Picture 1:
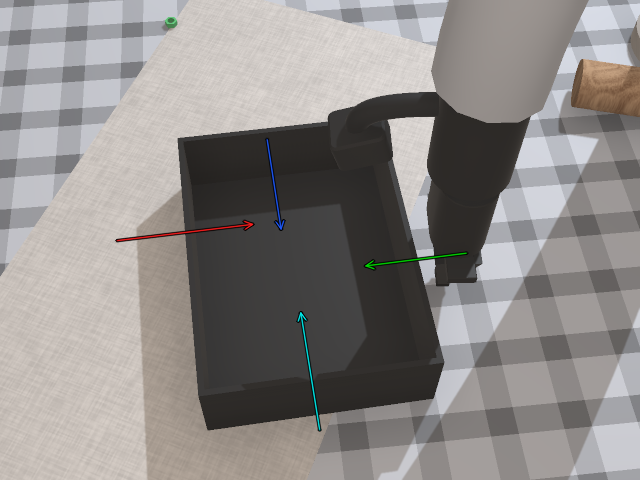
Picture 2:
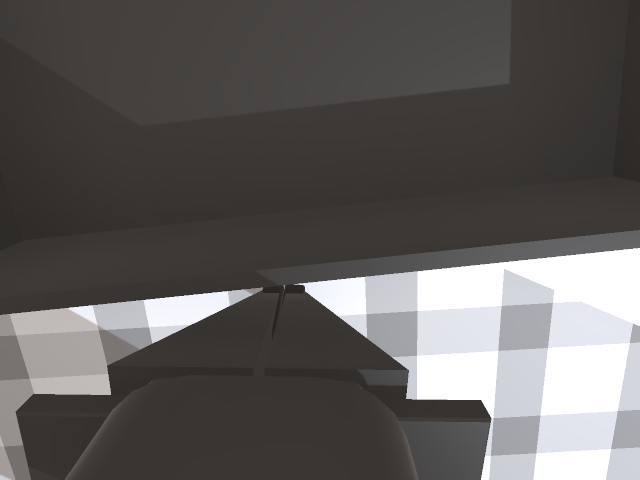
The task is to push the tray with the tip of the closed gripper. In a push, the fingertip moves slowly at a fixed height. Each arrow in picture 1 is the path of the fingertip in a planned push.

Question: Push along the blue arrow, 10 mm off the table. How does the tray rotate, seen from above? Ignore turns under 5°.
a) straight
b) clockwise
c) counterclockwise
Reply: a

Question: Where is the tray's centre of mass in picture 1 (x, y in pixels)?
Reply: (300, 269)
